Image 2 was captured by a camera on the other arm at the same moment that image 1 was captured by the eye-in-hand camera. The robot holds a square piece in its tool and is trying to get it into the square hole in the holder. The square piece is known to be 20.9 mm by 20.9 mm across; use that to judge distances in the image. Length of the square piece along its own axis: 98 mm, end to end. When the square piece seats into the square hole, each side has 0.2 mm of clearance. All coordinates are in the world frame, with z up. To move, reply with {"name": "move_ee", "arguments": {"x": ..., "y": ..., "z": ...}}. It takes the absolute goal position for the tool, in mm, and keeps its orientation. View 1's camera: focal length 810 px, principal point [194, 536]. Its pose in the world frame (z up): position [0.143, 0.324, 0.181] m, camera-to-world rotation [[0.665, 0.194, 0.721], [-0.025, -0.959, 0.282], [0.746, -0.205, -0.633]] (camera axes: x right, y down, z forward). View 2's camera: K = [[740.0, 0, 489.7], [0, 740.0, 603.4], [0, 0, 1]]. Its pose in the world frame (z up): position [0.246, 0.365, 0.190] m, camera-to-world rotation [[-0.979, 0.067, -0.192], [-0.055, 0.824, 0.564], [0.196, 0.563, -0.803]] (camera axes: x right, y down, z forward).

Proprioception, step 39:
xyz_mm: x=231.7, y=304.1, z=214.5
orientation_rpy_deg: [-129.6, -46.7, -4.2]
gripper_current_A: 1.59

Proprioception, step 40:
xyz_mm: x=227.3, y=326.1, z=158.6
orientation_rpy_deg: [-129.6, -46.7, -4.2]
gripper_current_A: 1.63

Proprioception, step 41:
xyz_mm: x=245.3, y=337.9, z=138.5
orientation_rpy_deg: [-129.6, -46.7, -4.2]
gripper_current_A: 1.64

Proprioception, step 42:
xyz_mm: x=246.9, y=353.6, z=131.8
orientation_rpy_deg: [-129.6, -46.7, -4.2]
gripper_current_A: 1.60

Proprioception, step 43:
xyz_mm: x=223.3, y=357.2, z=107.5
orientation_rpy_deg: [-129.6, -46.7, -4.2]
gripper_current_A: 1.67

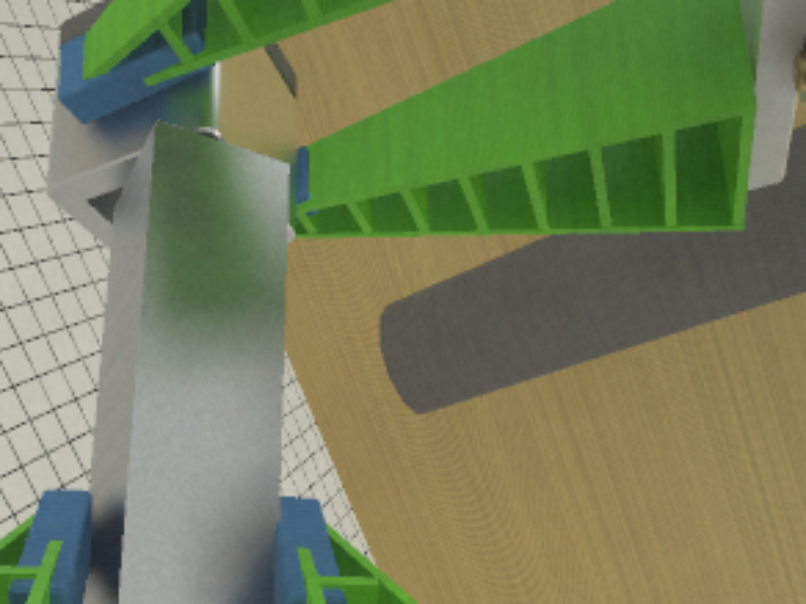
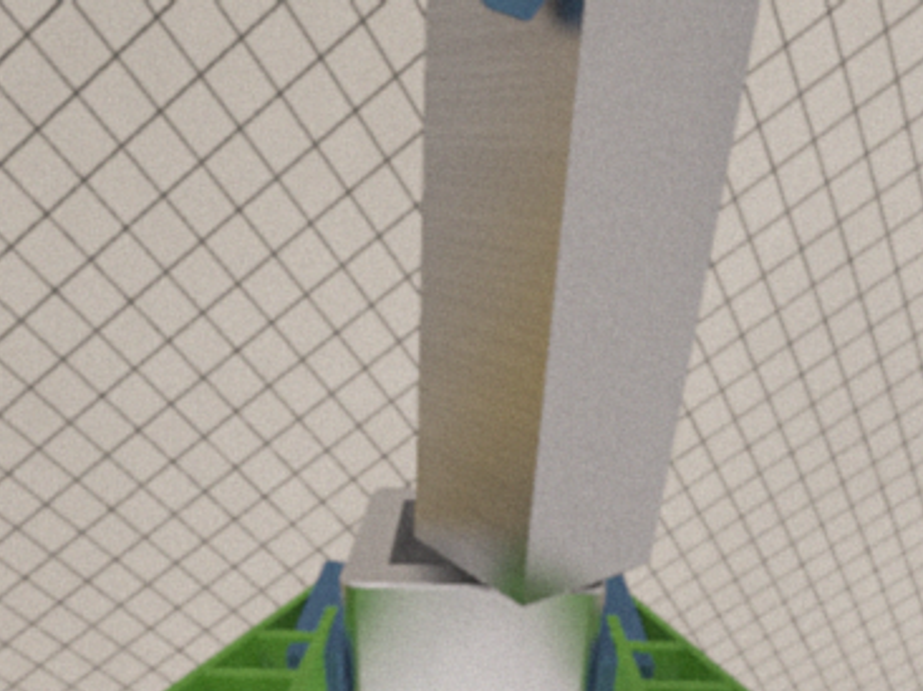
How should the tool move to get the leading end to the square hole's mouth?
{"name": "move_ee", "arguments": {"x": 228.5, "y": 358.6, "z": 97.7}}

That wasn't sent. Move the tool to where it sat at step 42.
{"name": "move_ee", "arguments": {"x": 246.9, "y": 353.6, "z": 131.8}}

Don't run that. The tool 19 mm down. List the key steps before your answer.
Now at x=223.3, y=357.2, z=107.5
Move by x=0.0, y=0.0, z=-19.0
x: 223.3 + 0.0 = 223.3
y: 357.2 + 0.0 = 357.2
z: 107.5 - 19.0 = 88.5
Answer: {"name": "move_ee", "arguments": {"x": 223.3, "y": 357.2, "z": 88.5}}
